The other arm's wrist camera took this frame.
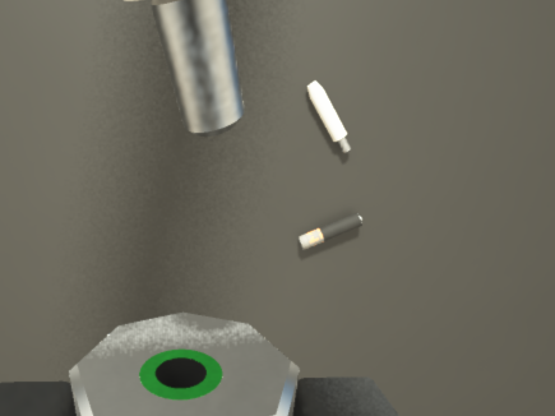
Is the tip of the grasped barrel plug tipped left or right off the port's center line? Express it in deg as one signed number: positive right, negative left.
+14

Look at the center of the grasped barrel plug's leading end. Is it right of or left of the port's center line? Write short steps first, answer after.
Tip at [215, 126], port at [180, 372]
Gap along the axis ≈ 27.4 mm
Pushed straight in, it lands at [210, 375]
Its miss has a component of 29.8 px right
Scale that way ≈ 8.4 px/mm
Offset = 29.8 / 8.4 = 3.5 mm
=> right

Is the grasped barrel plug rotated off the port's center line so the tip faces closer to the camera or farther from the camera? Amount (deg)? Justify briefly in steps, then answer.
If it were straight, the grasped barrel plug would be seen about 87° from end-on
It's seen about 67° from end-on
Its back end leans 87 - 67 = 20° closer to the camera, so its tip points farther from the camera
=> 20 deg farther

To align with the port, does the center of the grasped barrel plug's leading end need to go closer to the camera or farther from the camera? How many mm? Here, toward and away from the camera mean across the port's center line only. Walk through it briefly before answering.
Tip at [215, 126], port at [180, 372]
Gap along the axis ≈ 27.4 mm
Pushed straight in, it lands at [210, 375]
Its miss has a component of 3.2 px closer to the camera
Scale that way ≈ 5.12 px/mm
Offset = 3.2 / 5.12 = 0.6 mm
=> 0.6 mm farther
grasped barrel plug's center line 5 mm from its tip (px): [202, 66]
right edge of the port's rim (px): [206, 372]
